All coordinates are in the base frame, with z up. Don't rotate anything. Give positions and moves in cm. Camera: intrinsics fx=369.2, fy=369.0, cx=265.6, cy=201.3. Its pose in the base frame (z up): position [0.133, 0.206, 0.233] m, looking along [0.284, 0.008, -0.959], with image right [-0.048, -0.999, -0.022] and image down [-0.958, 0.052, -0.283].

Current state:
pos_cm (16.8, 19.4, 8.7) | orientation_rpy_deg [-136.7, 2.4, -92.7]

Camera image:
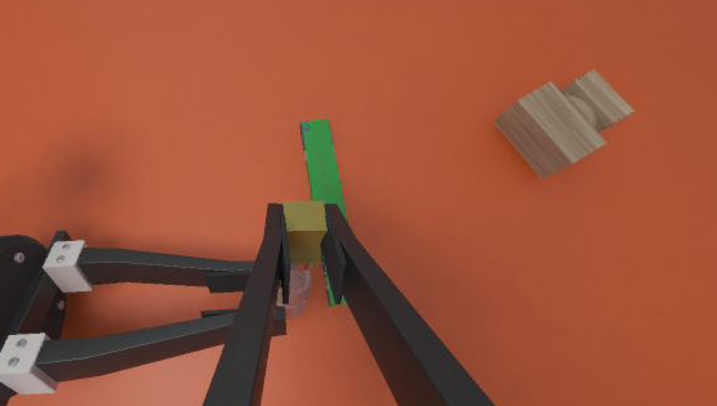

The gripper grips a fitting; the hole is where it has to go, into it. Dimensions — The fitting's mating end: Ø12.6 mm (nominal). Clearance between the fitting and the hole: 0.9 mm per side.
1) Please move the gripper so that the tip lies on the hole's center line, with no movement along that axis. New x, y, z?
(16.9, 19.6, 8.7)
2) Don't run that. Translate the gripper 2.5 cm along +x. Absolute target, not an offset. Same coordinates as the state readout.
(19.3, 19.4, 8.7)
